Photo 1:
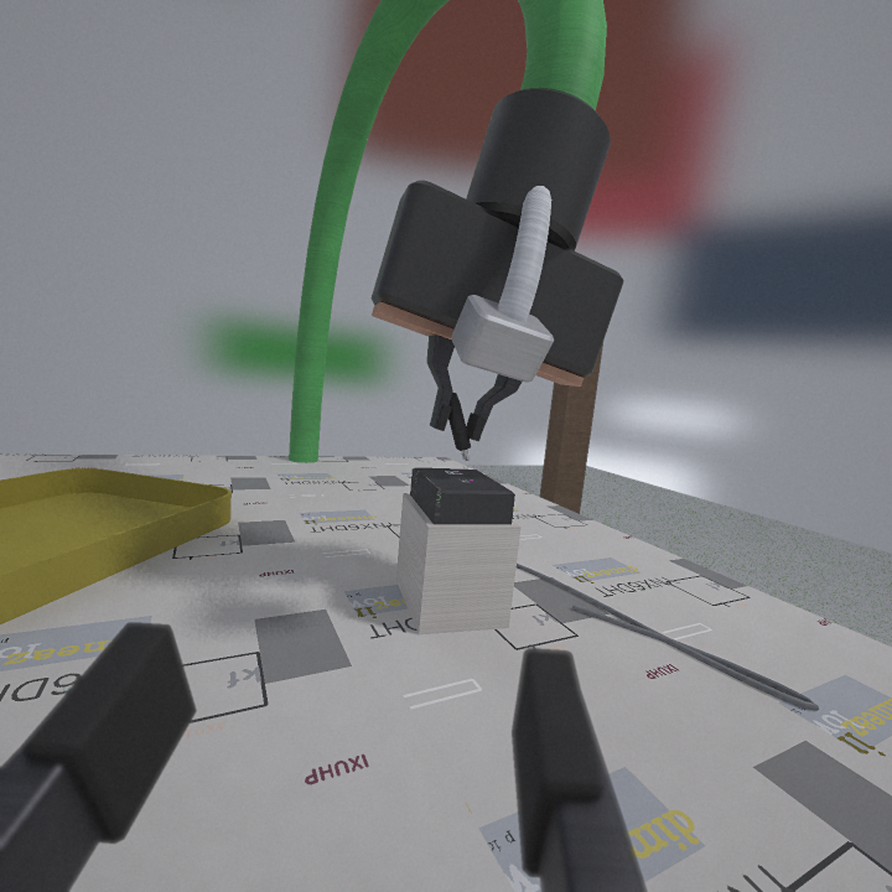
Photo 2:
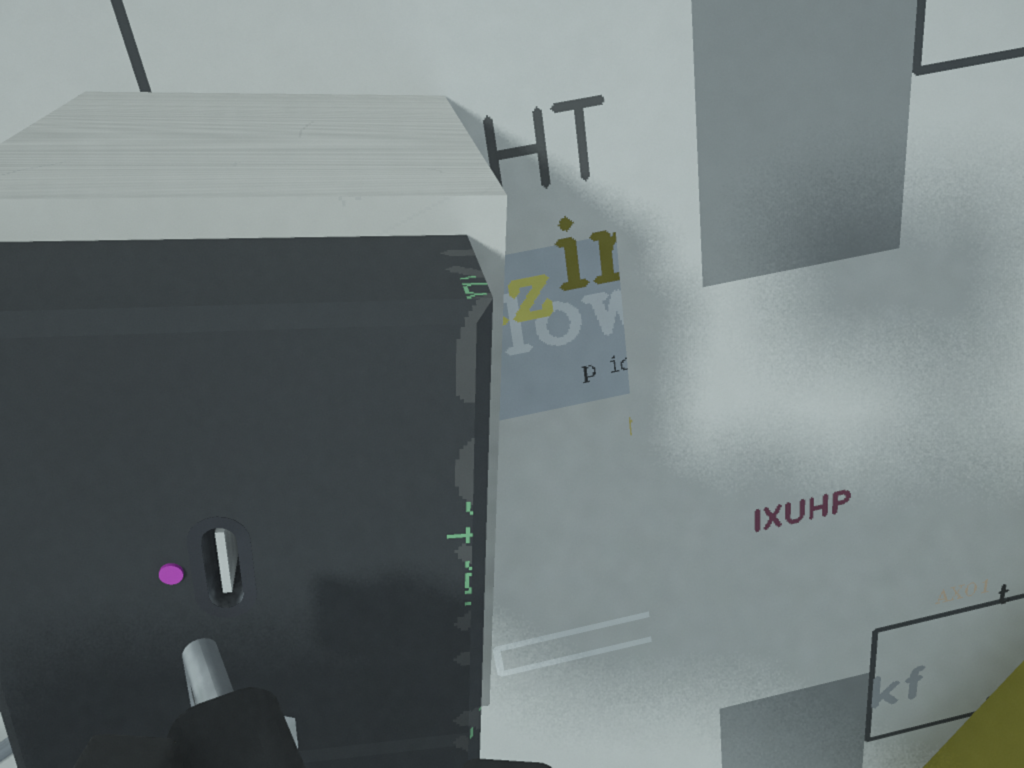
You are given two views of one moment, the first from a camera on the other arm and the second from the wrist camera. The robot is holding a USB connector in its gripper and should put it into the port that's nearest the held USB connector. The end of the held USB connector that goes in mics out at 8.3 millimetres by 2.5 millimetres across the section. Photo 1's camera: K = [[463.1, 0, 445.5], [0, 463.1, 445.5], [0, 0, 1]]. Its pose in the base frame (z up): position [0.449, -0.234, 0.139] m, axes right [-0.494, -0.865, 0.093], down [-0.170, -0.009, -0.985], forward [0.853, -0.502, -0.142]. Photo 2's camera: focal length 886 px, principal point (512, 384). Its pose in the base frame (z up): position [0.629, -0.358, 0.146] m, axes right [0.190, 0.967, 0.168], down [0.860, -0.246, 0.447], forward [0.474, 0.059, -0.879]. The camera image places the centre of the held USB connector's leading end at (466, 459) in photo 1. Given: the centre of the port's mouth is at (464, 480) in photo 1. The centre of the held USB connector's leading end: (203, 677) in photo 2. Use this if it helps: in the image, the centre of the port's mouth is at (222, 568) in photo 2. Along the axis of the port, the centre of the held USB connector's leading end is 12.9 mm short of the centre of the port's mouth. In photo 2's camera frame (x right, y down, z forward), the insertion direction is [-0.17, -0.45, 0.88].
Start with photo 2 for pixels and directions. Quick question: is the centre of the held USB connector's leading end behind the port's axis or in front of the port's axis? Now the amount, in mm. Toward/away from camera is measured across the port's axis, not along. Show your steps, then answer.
Photo 2: tip at (203, 677), port at (222, 568)
Photo 1: tip at (466, 459), port at (464, 480)
Let g be the gap along the axis, d the offset away from photo 2's camera, and s the offset to the right in photo 2
s ≈ 0.1 mm
In photo 2 it looks 8.2 mm out along the axis: 0.62 g + 0.78 d = 8.2
In photo 1 it looks 12.7 mm out along the axis: 0.98 g + 0.21 d - 0.02 s = 12.7
Solving: g = 12.9 mm, d = 0.3 mm
Final answer: 0.3 mm behind
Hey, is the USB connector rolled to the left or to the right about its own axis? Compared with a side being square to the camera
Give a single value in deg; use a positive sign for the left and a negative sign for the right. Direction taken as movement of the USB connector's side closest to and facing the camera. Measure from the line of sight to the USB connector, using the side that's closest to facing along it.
-6
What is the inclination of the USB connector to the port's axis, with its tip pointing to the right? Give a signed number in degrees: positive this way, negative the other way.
-20
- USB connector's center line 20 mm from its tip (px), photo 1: (458, 427)
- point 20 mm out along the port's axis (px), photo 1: (467, 447)
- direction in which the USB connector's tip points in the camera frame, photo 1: [0.24, 0.95, 0.21]
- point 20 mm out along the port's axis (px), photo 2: (187, 751)
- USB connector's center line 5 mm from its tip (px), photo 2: (219, 725)
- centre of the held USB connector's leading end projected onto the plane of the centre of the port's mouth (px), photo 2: (223, 570)
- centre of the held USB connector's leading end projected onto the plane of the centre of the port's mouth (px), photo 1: (464, 480)
